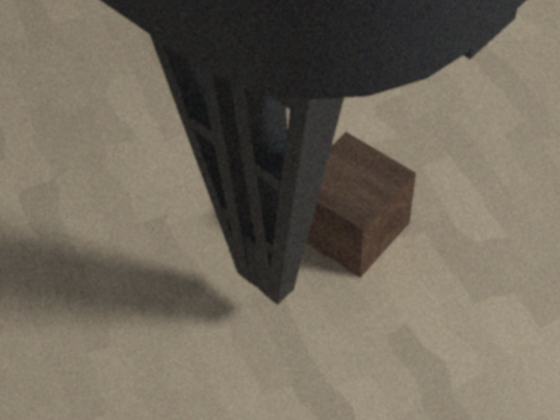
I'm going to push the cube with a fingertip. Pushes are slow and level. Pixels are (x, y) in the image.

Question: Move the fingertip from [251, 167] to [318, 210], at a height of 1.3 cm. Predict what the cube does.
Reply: It slides, and turns counterclockwise by about 35° (seen from above).
